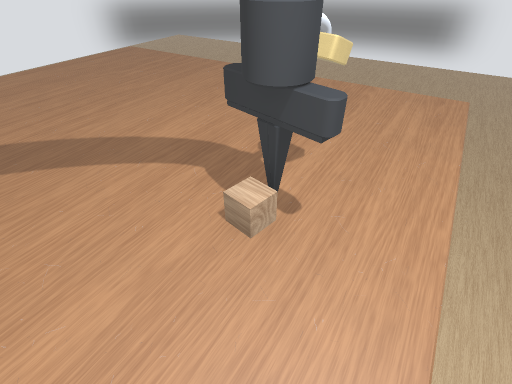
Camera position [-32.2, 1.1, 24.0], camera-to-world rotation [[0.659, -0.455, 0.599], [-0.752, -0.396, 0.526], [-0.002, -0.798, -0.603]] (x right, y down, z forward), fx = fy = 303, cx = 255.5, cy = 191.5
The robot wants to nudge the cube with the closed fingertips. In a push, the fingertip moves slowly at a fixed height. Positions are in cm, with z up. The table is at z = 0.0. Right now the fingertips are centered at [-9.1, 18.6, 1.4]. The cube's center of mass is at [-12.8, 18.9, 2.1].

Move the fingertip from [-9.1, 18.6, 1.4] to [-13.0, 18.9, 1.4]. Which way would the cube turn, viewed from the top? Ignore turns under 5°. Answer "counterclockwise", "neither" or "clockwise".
neither
